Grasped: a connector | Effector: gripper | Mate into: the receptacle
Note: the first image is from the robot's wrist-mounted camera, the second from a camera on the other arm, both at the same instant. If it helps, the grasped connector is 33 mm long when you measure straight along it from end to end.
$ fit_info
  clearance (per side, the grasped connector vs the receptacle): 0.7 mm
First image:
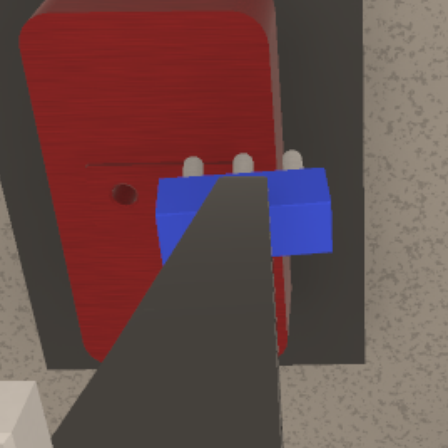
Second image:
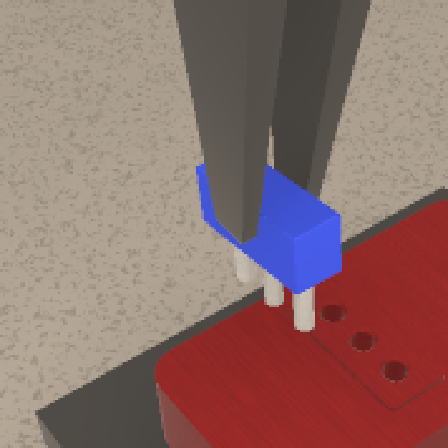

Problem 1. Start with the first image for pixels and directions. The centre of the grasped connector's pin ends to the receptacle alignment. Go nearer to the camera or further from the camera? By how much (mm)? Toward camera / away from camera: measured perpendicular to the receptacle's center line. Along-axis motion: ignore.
17.8 mm further
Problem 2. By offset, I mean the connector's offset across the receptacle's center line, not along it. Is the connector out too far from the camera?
No
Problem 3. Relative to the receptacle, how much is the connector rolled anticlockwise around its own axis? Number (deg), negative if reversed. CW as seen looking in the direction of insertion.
0
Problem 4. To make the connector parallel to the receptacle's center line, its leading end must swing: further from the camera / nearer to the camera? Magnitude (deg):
2° nearer
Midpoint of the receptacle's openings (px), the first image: [170, 195]
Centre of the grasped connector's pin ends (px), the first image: [243, 161]
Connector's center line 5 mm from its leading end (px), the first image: [243, 171]
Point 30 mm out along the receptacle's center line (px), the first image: [150, 262]
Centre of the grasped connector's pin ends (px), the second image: [274, 300]
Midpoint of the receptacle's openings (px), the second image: [363, 339]
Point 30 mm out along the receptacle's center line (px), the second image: [373, 251]
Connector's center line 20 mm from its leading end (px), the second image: [269, 235]
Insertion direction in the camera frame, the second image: [0.02, 0.60, 0.80]
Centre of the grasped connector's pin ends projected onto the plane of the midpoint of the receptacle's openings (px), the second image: [274, 314]
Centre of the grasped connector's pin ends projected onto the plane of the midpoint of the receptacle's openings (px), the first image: [245, 151]
